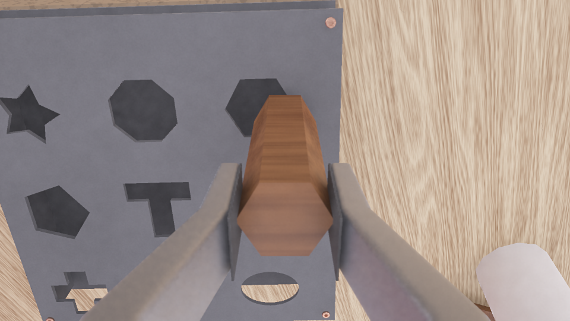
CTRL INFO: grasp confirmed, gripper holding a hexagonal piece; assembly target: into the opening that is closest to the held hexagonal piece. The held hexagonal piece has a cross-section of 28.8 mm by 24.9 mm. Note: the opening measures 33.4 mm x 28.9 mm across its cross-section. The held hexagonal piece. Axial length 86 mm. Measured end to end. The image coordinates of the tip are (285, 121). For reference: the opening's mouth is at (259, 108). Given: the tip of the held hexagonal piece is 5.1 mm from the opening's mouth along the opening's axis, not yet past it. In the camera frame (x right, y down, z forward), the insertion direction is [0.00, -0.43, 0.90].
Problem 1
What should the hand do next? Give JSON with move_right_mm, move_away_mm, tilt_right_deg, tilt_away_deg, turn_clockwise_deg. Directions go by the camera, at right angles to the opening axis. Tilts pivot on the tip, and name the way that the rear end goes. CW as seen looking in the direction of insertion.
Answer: {"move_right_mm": -12.3, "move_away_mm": -3.3, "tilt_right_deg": 0, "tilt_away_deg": 1, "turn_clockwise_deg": -2}
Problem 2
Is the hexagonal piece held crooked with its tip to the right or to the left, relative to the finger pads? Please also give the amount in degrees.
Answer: 0°
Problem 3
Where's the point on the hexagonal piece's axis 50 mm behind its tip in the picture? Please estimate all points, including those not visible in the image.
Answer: (285, 167)
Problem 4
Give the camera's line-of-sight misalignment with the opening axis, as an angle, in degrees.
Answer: 19°
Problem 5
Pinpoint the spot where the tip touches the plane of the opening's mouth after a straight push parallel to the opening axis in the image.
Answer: (284, 117)
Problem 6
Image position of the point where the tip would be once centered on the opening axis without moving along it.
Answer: (259, 112)
